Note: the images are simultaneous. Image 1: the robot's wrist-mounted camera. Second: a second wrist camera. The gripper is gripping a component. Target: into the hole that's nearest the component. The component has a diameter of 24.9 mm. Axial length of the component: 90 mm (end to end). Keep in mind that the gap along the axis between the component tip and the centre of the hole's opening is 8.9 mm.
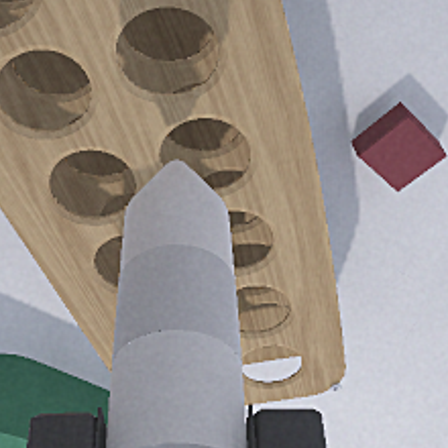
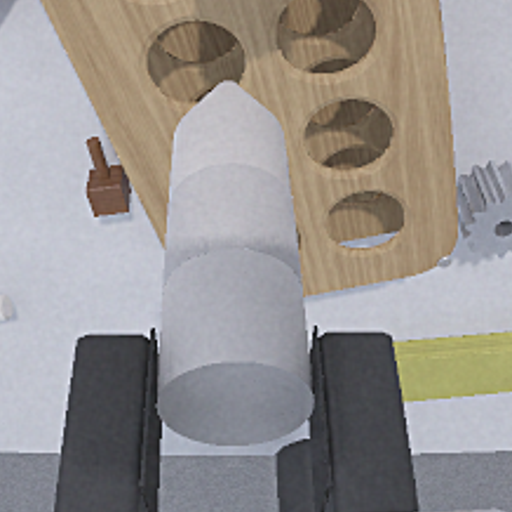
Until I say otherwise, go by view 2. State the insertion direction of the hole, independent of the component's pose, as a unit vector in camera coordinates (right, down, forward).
[-0.02, -0.80, 0.59]

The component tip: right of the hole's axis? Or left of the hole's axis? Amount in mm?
Right, 8.0 mm

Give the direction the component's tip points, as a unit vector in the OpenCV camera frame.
[-0.02, -0.80, 0.59]

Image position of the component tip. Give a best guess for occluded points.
(227, 91)

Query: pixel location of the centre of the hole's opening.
(196, 66)

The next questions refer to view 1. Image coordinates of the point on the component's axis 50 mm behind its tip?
(176, 304)

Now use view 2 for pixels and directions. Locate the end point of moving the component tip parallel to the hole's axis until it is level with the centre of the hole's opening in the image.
(227, 73)

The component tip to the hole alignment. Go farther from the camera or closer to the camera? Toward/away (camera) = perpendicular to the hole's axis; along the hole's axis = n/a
Closer

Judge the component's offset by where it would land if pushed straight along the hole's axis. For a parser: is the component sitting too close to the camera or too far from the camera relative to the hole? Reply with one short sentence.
It is too far from the camera.

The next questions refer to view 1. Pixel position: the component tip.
(176, 169)

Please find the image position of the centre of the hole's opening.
(205, 158)

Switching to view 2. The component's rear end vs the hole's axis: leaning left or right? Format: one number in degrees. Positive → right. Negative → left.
0

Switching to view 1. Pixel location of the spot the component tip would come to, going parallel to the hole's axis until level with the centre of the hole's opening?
(176, 152)

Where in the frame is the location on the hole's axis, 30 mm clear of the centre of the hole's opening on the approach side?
(209, 224)

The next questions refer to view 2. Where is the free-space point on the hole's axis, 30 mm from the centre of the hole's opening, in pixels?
(193, 133)

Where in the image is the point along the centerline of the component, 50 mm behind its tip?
(231, 229)
